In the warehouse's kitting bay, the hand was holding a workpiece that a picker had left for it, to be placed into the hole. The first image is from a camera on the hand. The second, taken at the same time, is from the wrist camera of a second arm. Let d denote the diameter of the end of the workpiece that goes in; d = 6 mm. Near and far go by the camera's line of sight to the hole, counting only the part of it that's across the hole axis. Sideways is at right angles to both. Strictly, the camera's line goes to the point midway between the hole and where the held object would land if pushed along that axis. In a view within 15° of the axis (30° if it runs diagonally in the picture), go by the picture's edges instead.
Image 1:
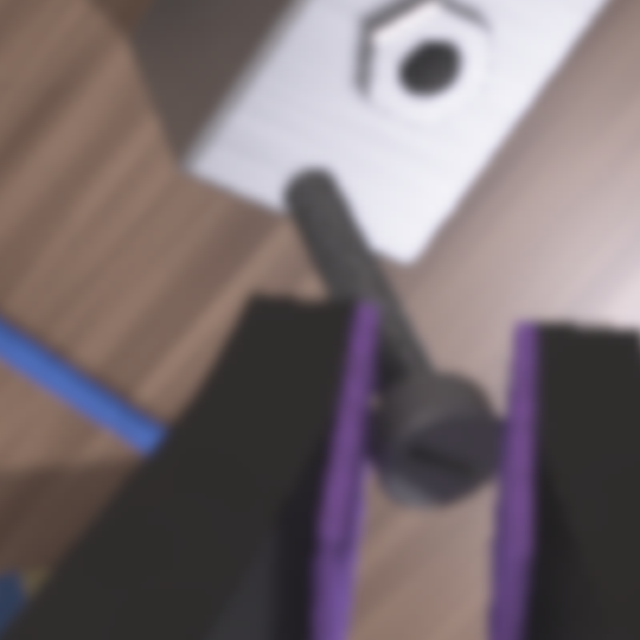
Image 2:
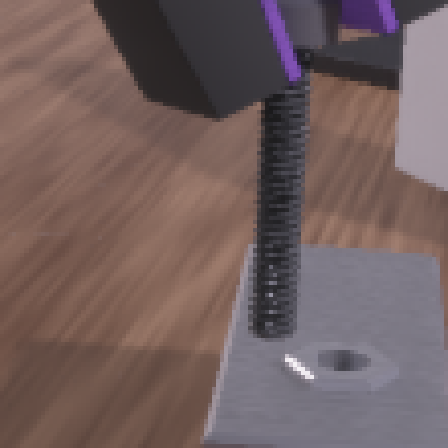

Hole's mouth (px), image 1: (431, 68)
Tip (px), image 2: (271, 331)

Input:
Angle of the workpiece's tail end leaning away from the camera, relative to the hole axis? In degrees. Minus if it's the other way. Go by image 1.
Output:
0

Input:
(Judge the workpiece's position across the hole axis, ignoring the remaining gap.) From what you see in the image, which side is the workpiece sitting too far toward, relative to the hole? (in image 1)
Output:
The left

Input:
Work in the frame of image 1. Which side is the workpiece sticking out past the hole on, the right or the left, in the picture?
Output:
left
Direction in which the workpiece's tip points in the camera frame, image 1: [-0.33, -0.45, 0.83]
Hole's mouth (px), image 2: (342, 360)
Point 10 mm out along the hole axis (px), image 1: (464, 120)
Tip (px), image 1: (309, 190)
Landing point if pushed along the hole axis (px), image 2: (268, 396)
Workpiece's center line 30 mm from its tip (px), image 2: (286, 87)
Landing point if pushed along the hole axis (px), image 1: (287, 143)
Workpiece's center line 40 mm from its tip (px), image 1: (442, 456)
